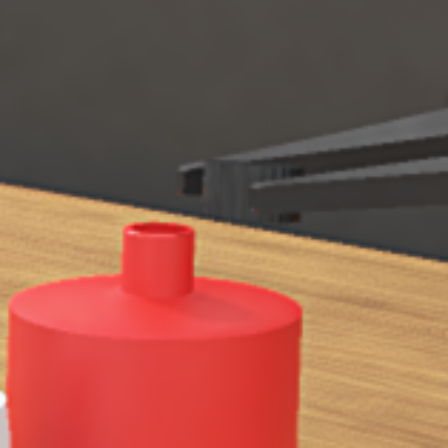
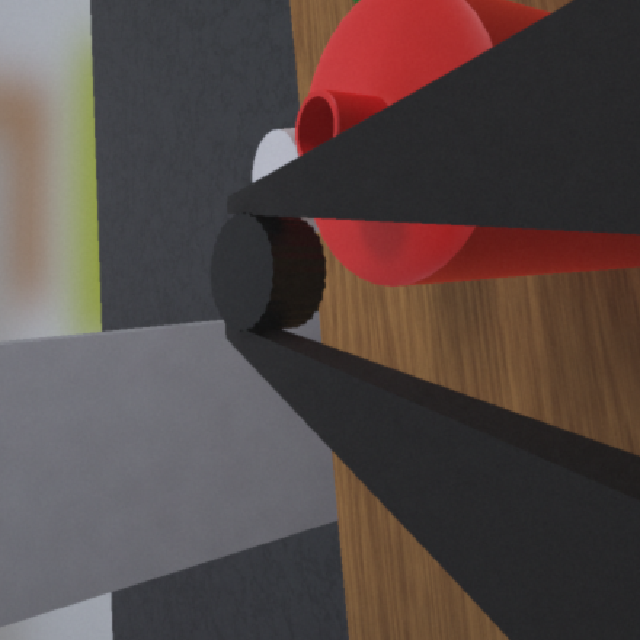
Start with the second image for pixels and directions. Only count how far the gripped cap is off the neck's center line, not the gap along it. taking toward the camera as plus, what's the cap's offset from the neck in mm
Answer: +2.1 mm

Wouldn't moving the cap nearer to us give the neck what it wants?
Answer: No

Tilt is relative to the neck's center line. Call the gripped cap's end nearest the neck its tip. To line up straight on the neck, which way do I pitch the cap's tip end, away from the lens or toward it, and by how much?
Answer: Toward the lens, 6°

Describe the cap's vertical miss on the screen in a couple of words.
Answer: Too far down

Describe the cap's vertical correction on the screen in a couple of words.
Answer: Move it up

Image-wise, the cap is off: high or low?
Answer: Low

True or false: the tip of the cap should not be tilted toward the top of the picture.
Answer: False
